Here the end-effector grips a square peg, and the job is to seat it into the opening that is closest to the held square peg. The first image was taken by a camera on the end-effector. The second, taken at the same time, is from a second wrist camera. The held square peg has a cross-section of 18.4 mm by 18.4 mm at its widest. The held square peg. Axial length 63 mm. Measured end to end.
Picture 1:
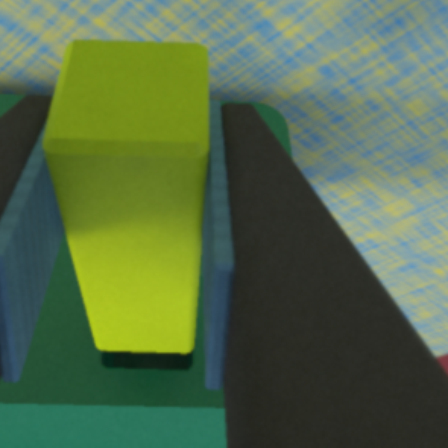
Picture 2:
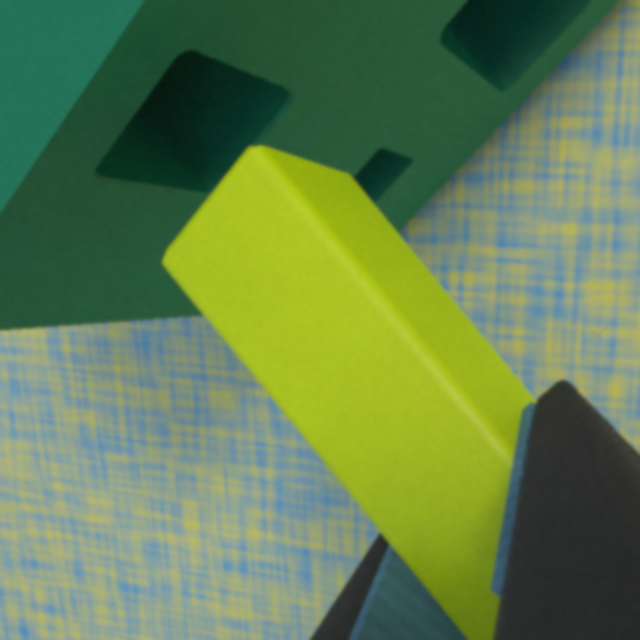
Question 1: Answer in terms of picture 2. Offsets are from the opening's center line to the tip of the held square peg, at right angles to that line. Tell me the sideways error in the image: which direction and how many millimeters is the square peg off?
Left, 0.8 mm
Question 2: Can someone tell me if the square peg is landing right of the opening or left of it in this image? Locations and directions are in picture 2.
It's landing left of it.
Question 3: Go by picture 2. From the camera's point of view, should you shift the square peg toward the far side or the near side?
The far side
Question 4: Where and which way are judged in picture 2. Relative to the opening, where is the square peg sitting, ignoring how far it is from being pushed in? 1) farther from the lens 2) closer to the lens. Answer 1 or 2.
2
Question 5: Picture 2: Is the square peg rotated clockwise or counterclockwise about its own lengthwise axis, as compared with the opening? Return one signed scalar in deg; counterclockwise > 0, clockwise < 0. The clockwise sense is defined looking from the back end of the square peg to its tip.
-1
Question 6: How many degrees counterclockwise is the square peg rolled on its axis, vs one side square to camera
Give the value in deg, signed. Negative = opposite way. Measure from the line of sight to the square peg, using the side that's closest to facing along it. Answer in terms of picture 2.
26
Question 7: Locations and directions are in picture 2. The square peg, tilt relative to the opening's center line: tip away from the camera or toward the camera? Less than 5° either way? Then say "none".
none
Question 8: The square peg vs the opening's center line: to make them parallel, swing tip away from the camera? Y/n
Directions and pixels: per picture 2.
no
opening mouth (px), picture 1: x=149, y=322
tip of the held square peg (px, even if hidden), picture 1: x=147, y=304
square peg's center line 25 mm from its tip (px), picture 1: x=143, y=242
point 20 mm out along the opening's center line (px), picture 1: x=148, y=277
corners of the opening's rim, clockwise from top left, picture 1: x=110, y=280, x=193, y=282, x=193, y=369, x=100, y=367
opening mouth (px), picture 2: x=201, y=133
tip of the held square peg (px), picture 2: x=257, y=210
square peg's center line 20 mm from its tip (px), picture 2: x=362, y=339
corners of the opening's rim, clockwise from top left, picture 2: x=185, y=48, x=296, y=94, x=214, y=196, x=92, y=177
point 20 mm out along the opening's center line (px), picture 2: x=307, y=261
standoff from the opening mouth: 12.3 mm
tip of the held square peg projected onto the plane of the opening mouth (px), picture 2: x=190, y=129
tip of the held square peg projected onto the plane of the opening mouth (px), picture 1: x=148, y=331
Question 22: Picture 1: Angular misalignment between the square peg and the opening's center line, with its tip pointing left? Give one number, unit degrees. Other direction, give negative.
-1
